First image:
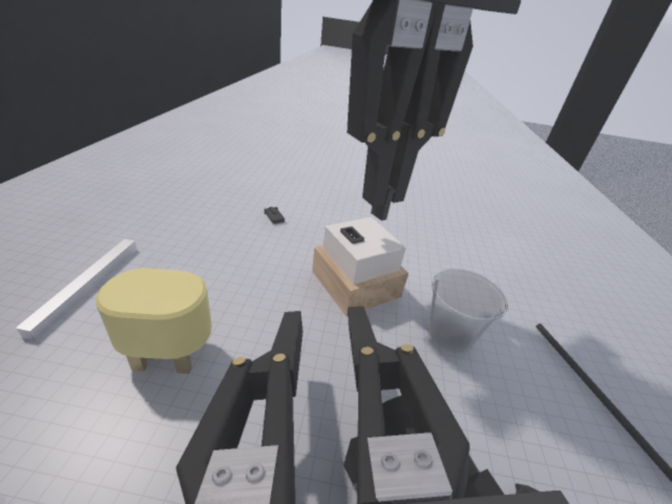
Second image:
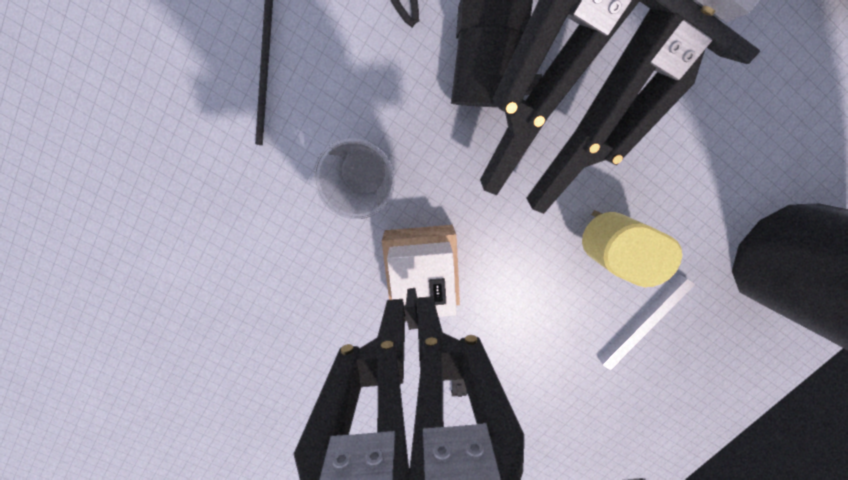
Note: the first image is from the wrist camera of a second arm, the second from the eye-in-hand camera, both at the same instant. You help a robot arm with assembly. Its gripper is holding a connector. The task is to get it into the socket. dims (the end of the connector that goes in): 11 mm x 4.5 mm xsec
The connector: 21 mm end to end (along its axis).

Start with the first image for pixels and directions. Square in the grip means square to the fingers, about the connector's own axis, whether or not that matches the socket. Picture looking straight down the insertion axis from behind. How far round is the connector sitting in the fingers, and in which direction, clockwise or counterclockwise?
6° counterclockwise
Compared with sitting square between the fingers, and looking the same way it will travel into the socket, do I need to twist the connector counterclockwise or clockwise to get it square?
clockwise
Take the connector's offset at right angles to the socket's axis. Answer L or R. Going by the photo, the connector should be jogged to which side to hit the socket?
L
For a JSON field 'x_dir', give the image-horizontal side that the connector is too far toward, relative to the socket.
right
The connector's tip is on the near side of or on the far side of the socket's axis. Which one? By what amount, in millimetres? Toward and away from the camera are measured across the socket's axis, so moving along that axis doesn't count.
4.2 mm to the far side
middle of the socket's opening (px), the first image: (352, 233)
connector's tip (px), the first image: (378, 216)
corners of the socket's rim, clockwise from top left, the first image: (344, 229), (351, 228), (360, 237), (353, 238)
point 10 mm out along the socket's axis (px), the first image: (354, 219)
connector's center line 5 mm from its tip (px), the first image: (380, 209)
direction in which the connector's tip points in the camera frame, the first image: [-0.14, 0.83, 0.55]
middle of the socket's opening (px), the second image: (437, 292)
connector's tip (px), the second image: (413, 296)
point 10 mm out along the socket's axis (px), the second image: (439, 301)
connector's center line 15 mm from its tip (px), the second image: (412, 311)
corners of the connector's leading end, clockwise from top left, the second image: (407, 288), (415, 287), (419, 305), (410, 306)
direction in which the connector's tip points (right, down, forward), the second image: [0.01, -0.34, 0.94]
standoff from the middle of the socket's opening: 12.9 mm
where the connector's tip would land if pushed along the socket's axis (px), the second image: (413, 286)
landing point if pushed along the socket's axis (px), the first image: (374, 234)
